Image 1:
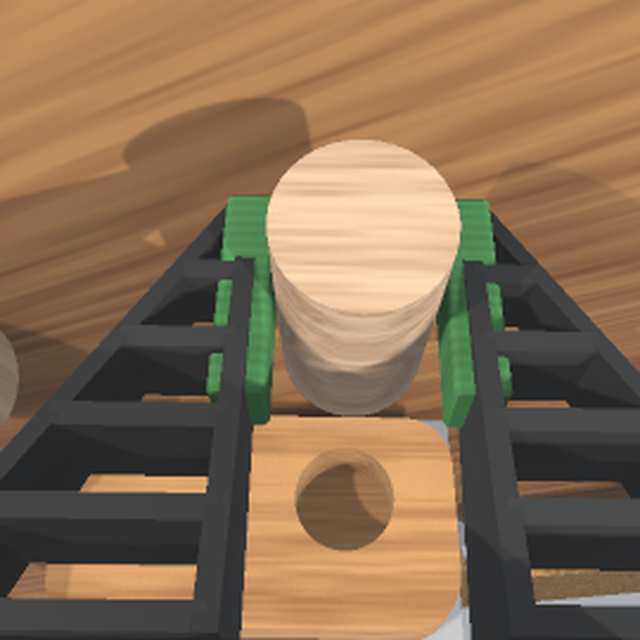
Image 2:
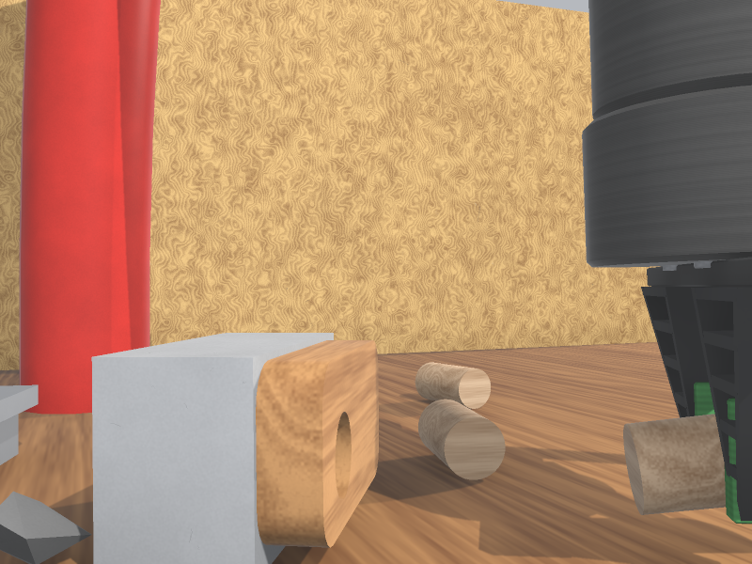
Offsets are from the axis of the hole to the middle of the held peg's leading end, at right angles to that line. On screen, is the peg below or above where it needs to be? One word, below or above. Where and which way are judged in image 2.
below
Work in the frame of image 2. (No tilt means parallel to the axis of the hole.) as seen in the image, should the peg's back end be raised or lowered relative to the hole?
it should be lowered.
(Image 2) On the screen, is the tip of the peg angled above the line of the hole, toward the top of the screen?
No
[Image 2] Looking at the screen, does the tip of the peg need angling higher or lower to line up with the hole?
Higher
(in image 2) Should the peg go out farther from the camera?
No
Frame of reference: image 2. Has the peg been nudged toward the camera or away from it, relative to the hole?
Away from it
